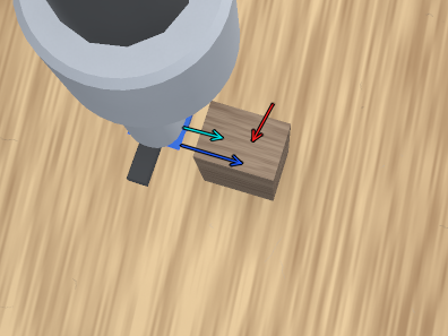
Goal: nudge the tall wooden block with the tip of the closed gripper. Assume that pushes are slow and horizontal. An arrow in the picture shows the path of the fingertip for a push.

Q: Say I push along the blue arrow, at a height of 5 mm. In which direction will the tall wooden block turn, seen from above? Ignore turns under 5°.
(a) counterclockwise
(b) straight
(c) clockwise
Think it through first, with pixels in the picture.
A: The push goes from (181, 145) to (241, 163).
In the picture, it goes mostly right.
The center of mass is at (244, 154). Projected to the push's height, it's at (246, 164).
The push's line passes through the center of mass.
Pushing right, through the center of mass, slides it with almost no turn.
Answer: b
